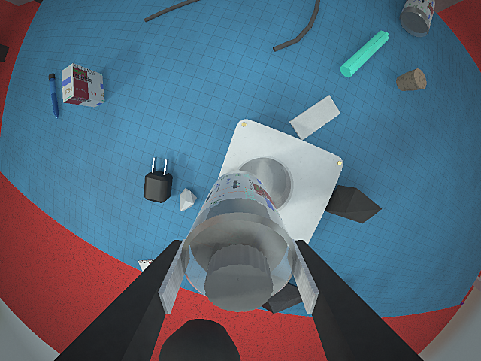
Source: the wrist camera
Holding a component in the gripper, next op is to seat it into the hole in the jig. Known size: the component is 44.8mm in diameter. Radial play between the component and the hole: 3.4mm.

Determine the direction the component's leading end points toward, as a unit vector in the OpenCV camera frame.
[0.00, -0.20, 0.98]
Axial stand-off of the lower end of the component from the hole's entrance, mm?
Unclear from this far: about 8 to 27 mm. A closer look would settle it.
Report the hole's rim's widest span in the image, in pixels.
58 px
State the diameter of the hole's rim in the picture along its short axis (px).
56 px
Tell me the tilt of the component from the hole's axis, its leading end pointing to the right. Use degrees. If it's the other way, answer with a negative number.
0
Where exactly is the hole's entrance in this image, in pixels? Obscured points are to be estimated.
[262, 187]
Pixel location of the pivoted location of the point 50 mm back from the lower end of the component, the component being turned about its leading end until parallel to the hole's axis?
[238, 225]
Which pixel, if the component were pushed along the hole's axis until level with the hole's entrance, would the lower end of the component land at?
[238, 191]
